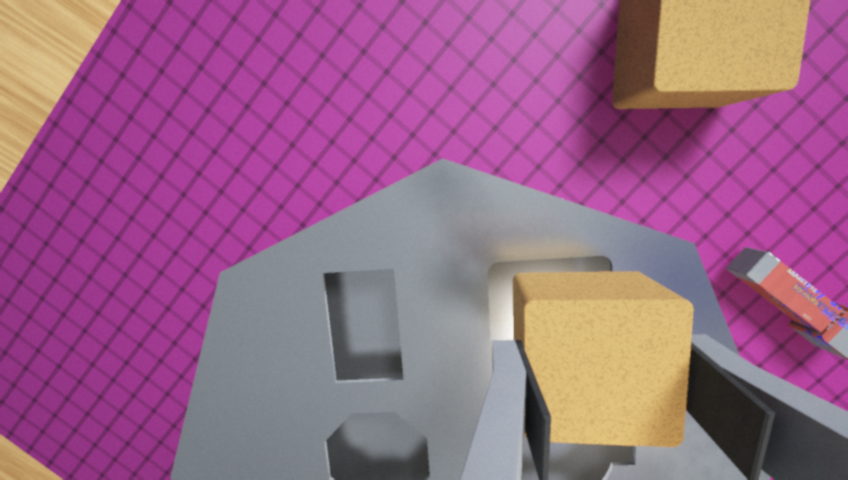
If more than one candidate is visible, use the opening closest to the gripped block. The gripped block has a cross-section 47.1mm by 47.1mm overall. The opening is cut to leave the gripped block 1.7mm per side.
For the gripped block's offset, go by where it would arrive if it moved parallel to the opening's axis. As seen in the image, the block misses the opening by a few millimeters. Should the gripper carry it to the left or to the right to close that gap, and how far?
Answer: To the left, 5.7 mm
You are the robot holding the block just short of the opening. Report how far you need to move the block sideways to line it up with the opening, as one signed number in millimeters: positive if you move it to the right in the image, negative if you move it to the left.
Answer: -5.7 mm
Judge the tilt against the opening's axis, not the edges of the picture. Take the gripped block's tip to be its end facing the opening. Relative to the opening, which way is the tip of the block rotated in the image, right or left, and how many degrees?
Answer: Right, 5 degrees
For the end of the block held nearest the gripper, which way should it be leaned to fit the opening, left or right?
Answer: right
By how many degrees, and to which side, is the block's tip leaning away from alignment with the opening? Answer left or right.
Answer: 5 degrees, right
